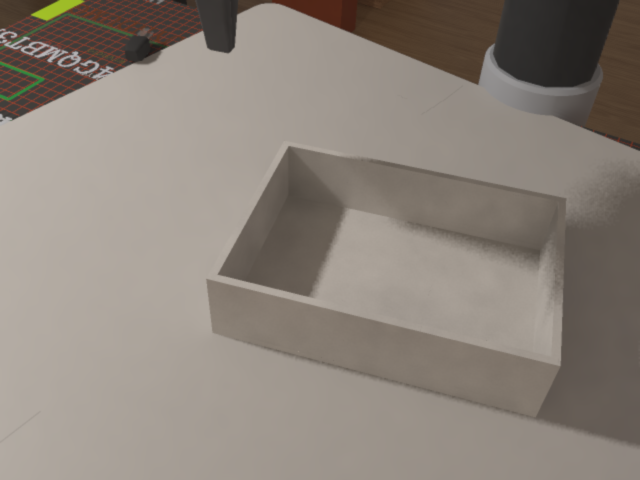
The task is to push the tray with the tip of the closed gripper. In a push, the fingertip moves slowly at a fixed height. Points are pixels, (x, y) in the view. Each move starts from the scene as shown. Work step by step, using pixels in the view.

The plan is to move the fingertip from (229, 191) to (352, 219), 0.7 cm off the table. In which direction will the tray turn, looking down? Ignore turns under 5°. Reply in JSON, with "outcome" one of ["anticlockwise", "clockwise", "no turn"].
Center of mass: (394, 272)
Looking along the push, its line passes 4.1 cm left of the center of mass.
Pushing on the left turns it clockwise.
Answer: {"outcome": "clockwise"}

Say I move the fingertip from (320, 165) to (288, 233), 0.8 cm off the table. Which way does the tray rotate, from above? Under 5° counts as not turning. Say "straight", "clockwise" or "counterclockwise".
Center of mass: (394, 272)
Looking along the push, its line passes 6.5 cm right of the center of mass.
Pushing on the right turns it counterclockwise.
Answer: counterclockwise

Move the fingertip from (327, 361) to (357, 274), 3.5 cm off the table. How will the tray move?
Center of mass: (394, 272)
Looking along the push, its line passes 1.5 cm left of the center of mass.
Pushing on the left turns it clockwise.
Answer: It slides, and turns clockwise by about 5° (seen from above).

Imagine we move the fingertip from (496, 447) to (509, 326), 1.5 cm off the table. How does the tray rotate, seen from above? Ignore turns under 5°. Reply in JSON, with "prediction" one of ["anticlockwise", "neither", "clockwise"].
Center of mass: (394, 272)
Looking along the push, its line passes 6.2 cm right of the center of mass.
Pushing on the right turns it counterclockwise.
Answer: {"prediction": "anticlockwise"}

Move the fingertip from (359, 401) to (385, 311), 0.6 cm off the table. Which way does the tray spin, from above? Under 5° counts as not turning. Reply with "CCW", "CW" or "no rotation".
Center of mass: (394, 272)
Looking along the push, its line passes 0.1 cm right of the center of mass.
That leaves almost no lever to turn it.
Answer: no rotation

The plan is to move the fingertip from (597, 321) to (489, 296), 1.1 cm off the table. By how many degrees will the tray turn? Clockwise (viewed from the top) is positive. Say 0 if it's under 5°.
Center of mass: (394, 272)
The line of the push goes through the center of mass.
That leaves almost no lever to turn it.
Answer: 0

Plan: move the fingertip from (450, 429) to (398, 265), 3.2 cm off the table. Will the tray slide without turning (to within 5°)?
Center of mass: (394, 272)
Looking along the push, its line passes 0.3 cm left of the center of mass.
That leaves almost no lever to turn it.
Answer: Yes

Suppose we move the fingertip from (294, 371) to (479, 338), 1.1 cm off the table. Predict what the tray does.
Center of mass: (394, 272)
Looking along the push, its line passes 5.0 cm right of the center of mass.
Pushing on the right turns it counterclockwise.
Answer: It slides, and turns counterclockwise by about 20° (seen from above).
